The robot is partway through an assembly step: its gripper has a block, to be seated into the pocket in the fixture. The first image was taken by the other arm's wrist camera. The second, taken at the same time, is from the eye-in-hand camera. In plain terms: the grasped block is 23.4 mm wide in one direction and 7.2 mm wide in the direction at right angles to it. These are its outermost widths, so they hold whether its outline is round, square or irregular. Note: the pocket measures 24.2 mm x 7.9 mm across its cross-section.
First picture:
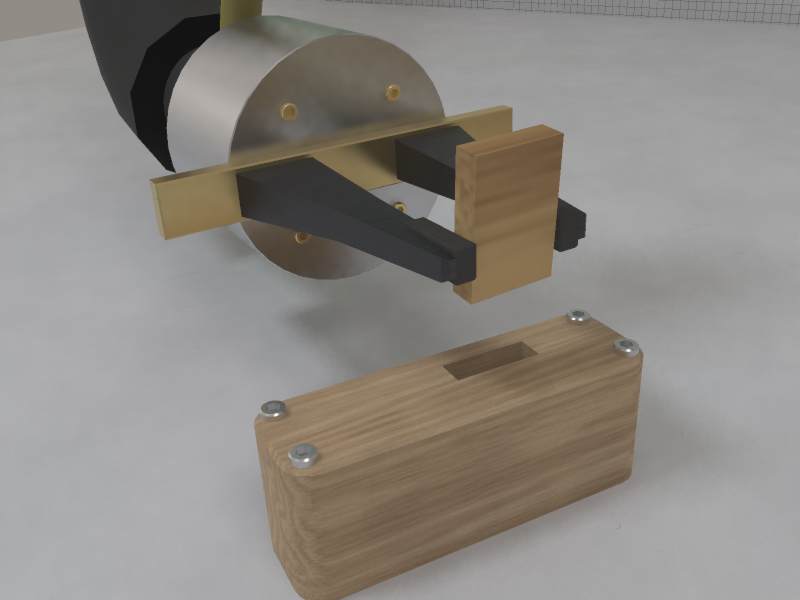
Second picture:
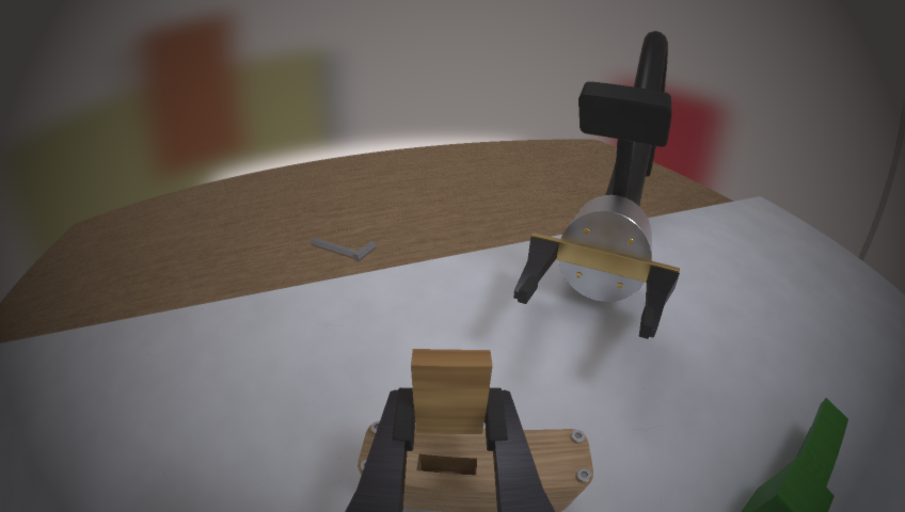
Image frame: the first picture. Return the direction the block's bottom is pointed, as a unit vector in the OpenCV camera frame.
[0.02, 0.85, 0.52]

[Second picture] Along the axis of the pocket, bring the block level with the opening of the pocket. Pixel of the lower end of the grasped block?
(449, 452)

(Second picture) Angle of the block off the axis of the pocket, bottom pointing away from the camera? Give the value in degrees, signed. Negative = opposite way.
-5.0

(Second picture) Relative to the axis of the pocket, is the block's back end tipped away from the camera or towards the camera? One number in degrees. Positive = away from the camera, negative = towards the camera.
+5.0

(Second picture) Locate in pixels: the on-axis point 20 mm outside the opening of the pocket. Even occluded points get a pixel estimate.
(446, 444)

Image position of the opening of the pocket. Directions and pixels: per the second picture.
(447, 464)

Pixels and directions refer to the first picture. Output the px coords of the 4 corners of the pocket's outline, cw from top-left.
(441, 365), (521, 341), (539, 354), (457, 380)

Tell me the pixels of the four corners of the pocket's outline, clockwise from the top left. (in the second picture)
(419, 453), (477, 458), (476, 475), (416, 470)

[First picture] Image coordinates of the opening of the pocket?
(491, 359)

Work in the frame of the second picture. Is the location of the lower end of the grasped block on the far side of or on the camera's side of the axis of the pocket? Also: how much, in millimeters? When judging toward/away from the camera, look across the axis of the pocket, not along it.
far side, 5.7 mm

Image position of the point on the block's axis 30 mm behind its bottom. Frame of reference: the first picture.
(509, 163)

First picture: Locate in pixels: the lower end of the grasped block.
(502, 283)

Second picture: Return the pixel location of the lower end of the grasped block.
(449, 426)

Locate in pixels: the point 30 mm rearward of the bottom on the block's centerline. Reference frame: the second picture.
(451, 370)

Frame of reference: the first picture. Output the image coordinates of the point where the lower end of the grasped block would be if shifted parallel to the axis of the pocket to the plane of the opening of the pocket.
(501, 370)

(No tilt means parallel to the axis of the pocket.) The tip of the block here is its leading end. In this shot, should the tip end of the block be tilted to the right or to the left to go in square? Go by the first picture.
It should be tilted to the right.

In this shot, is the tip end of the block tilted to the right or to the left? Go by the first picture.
It's tilted to the left.

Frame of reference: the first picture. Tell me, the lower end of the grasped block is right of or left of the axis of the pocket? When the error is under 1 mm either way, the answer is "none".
right

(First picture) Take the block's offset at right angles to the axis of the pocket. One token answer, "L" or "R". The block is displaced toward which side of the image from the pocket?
R
